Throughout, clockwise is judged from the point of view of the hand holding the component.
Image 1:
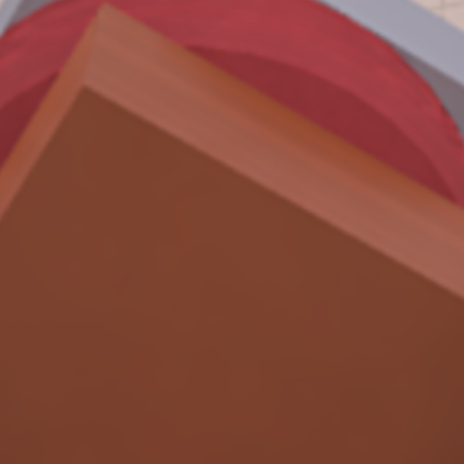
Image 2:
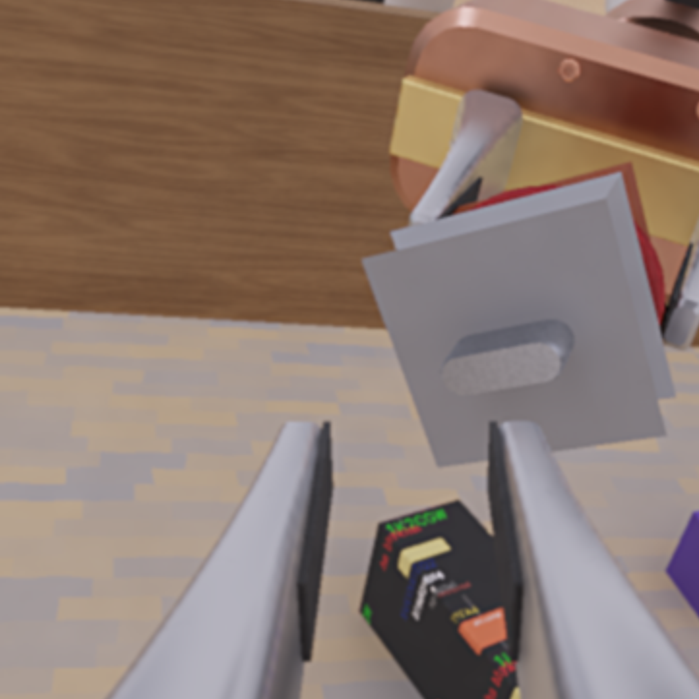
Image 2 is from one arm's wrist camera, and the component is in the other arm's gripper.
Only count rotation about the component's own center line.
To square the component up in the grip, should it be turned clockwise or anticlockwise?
Anticlockwise
